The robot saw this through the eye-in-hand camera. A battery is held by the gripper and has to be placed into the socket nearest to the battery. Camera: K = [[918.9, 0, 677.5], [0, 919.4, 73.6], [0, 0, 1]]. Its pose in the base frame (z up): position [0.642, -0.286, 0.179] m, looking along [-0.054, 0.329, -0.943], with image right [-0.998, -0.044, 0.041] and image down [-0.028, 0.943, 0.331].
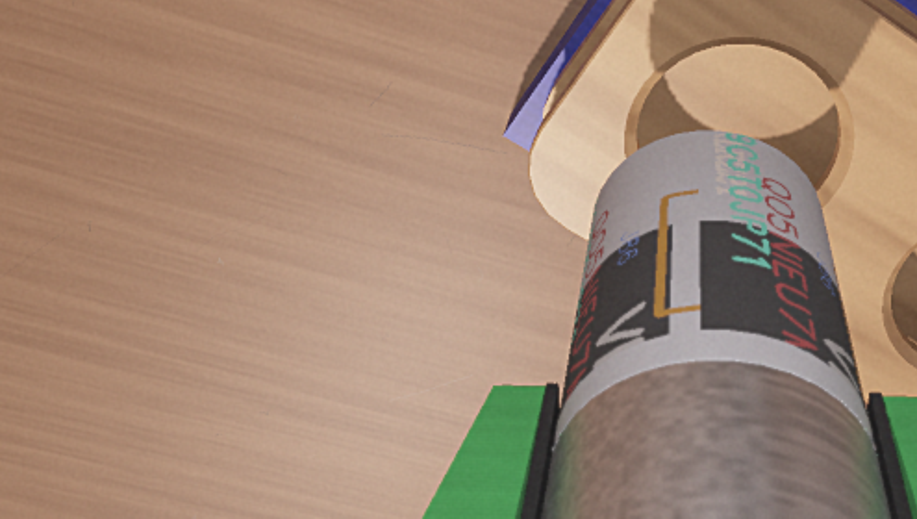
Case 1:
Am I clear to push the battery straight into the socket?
Not yet. Tilt the battery's back end 2.1° toward the viewer, pivoting on its tip. Move the battery 5.7 mm to the right and 0.8 mm away from the viewer. Then guide it straight in.
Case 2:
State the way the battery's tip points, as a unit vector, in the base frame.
[-0.05, -0.12, -0.99]
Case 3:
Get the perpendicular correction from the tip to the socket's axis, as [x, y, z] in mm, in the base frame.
[-5.8, 0.1, 0.3]
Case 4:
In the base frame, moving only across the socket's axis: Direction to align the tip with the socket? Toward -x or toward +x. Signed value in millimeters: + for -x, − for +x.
5.8
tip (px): [707, 229]
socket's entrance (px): [738, 144]
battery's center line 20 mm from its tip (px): [709, 325]
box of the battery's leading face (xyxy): [592, 129, 823, 320]
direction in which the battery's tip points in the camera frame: [0.01, -0.44, 0.90]
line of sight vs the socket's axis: 28.4°
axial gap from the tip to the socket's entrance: 26.5 mm
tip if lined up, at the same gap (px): [747, 232]
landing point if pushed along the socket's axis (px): [704, 142]
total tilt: 2.1°
